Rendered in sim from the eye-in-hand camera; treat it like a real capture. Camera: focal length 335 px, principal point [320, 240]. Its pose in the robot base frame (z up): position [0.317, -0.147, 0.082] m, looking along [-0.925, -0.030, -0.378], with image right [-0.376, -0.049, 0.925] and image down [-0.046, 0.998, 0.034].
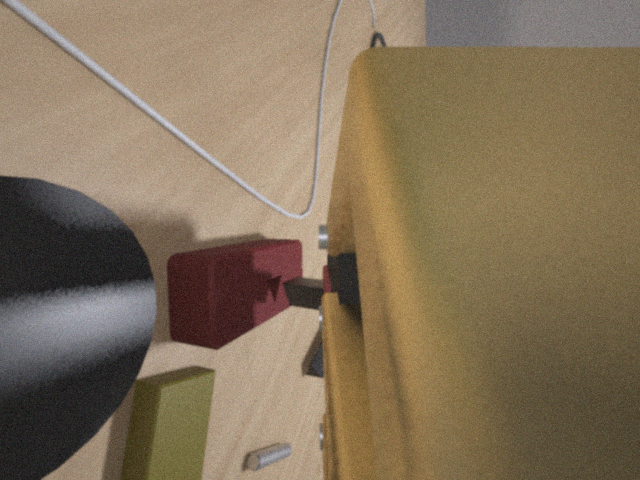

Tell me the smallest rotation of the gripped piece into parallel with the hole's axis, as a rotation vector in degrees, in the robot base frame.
[2, -1, 0]

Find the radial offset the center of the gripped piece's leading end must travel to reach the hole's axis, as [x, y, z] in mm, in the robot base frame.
[-3.0, 0.1, 0.0]

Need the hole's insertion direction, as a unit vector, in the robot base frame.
[0.00, 0.00, -1.00]

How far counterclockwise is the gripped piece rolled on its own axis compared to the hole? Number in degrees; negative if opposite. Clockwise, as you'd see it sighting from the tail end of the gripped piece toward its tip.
0

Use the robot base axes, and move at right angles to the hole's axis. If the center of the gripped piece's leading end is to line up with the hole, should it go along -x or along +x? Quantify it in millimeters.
3 mm -x

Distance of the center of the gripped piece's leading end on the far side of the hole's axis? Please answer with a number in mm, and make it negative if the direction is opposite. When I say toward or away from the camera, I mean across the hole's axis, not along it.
-3

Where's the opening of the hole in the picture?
[274, 286]

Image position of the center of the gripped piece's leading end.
[289, 288]

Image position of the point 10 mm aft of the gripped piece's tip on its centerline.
[314, 291]

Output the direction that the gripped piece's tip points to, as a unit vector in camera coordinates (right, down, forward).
[-0.92, -0.07, 0.39]

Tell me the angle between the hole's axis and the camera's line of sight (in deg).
61

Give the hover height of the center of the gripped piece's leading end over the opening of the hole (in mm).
8

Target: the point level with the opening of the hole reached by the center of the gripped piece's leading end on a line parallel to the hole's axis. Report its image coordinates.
[270, 286]

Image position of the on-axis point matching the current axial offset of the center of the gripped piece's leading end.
[293, 287]

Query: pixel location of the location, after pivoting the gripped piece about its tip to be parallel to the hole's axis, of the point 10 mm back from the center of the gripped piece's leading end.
[314, 290]
